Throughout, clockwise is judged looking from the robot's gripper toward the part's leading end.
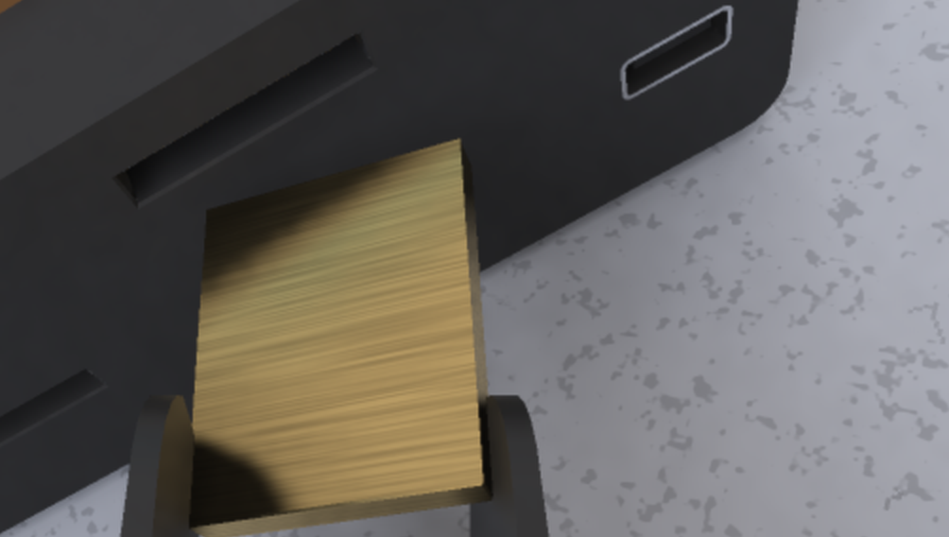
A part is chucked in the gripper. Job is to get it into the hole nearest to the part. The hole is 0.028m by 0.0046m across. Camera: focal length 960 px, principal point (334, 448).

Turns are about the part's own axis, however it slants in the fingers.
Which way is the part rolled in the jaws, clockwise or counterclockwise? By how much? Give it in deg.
counterclockwise, 22.8°

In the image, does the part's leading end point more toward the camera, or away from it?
away
